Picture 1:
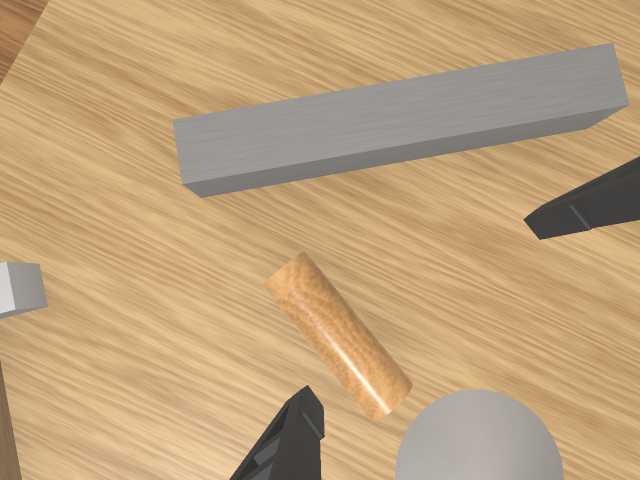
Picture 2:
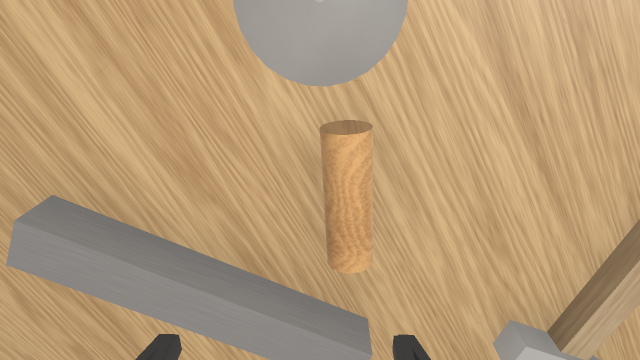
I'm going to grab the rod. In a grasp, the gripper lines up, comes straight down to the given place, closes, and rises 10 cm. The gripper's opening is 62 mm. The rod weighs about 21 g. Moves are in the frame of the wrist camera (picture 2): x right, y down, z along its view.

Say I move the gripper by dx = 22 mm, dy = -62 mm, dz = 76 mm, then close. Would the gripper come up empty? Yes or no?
No
